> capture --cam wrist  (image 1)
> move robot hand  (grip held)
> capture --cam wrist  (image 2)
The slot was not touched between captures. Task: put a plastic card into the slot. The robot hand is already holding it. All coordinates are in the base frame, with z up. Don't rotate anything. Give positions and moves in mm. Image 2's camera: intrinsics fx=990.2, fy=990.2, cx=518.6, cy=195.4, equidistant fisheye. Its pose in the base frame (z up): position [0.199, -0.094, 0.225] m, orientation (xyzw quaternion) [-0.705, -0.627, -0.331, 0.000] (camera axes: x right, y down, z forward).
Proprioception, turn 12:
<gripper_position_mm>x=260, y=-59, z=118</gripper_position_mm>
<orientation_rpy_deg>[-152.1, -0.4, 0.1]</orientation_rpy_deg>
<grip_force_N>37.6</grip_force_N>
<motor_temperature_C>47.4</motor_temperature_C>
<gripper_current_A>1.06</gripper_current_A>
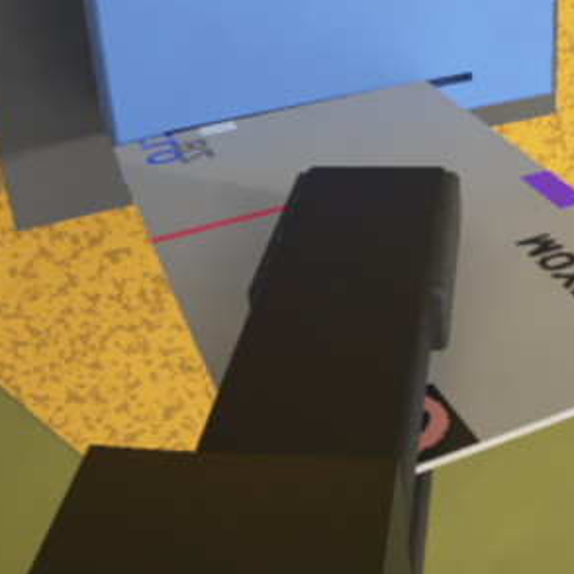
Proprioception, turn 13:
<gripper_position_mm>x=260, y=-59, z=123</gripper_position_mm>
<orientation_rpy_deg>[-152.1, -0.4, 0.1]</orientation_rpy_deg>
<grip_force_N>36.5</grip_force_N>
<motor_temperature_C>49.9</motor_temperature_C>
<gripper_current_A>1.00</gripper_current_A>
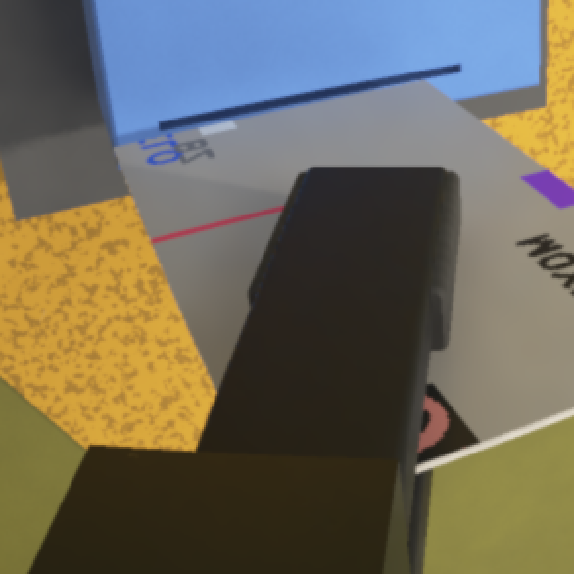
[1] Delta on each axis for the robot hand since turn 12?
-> x=0, y=0, z=5
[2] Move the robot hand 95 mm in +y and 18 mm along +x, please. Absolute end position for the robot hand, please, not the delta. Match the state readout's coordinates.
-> x=278, y=36, z=123
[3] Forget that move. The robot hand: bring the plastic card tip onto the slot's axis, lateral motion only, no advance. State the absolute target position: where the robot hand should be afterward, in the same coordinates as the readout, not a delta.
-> x=261, y=-50, z=123
